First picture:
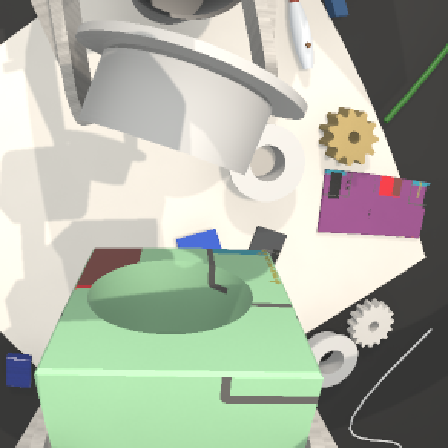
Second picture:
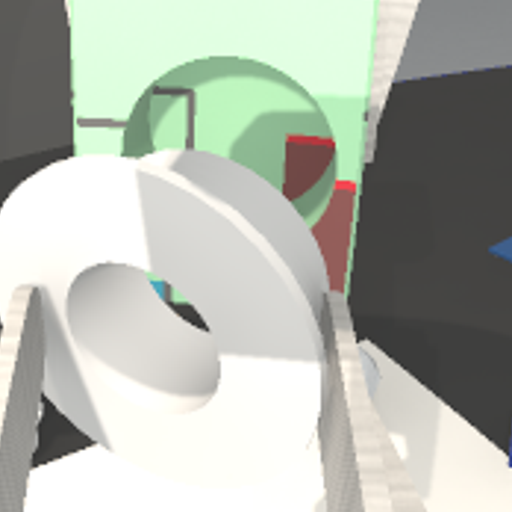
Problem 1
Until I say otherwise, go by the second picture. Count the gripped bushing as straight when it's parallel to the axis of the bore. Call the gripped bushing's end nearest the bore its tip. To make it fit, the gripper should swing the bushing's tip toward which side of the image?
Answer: Left
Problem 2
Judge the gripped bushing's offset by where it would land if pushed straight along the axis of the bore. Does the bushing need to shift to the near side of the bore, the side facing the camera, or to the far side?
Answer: near
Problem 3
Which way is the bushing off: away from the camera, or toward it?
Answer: away
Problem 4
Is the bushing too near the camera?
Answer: No
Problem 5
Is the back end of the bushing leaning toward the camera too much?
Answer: No
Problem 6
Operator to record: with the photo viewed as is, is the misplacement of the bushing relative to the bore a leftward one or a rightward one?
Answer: Rightward
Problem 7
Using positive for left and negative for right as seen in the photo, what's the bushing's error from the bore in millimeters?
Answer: -3 mm
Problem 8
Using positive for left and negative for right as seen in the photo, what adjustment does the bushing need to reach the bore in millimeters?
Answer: +3 mm
